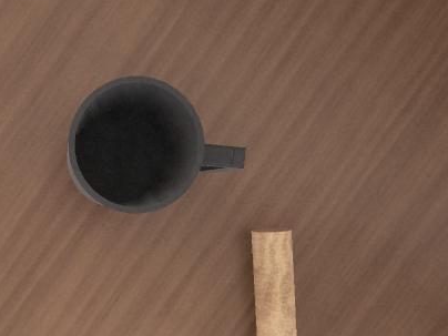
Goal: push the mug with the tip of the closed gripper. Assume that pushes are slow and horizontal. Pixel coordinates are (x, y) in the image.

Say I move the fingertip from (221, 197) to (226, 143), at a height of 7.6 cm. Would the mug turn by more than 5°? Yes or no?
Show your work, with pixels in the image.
In the image, it goes mostly up.
The center of mass is at (133, 153). Projected to the push's height, it's at (142, 149).
The push's line passes right of the center of mass.
Pushing up, right of the center of mass, turns it counterclockwise.
Answer: Yes
